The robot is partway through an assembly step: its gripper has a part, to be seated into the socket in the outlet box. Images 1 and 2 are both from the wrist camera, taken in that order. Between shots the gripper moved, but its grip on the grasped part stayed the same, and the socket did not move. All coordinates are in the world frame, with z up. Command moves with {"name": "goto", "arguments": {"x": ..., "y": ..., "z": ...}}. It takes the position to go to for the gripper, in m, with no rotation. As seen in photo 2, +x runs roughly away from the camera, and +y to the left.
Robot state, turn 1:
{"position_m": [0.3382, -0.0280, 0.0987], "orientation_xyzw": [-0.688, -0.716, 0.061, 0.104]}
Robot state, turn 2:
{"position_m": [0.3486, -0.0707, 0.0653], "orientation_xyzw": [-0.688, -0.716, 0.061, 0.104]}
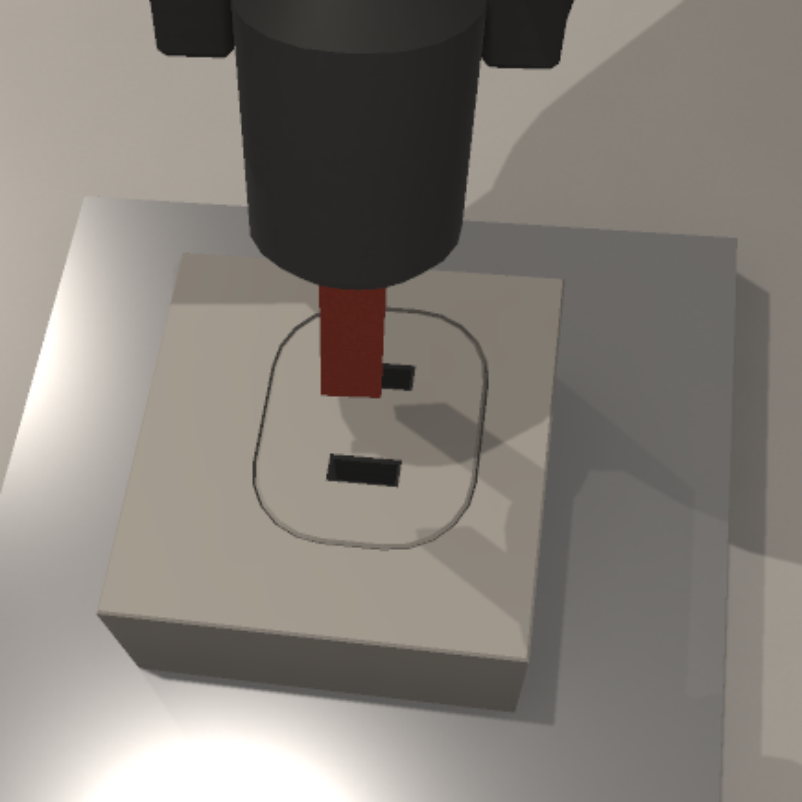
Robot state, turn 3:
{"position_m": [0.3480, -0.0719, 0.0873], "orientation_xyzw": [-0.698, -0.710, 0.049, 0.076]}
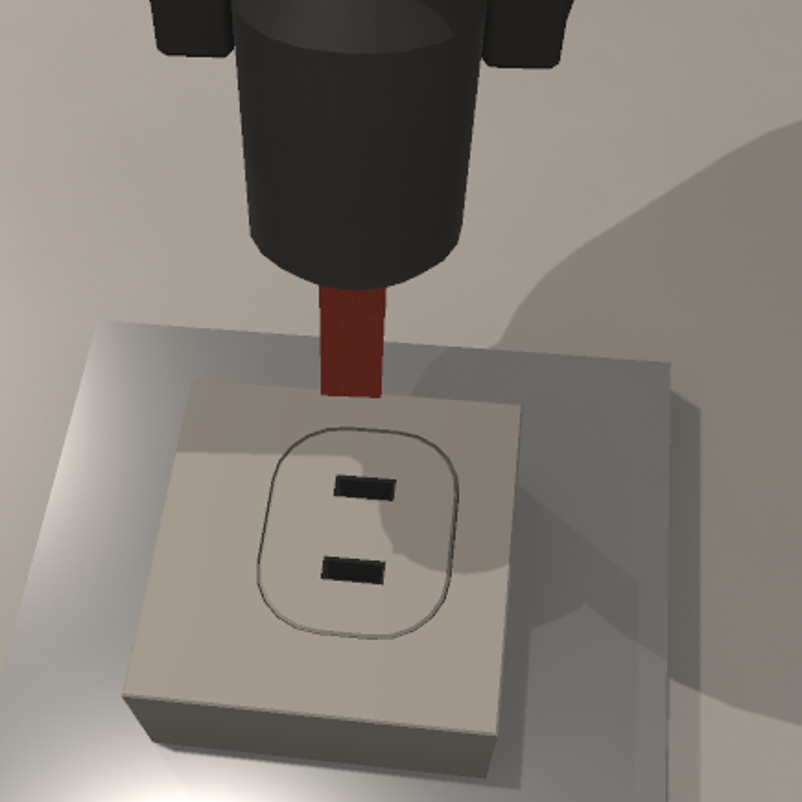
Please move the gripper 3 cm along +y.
{"name": "goto", "arguments": {"x": 0.3480, "y": -0.0419, "z": 0.0873}}
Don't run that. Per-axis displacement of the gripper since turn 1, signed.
[0.0098, -0.0439, -0.0114]
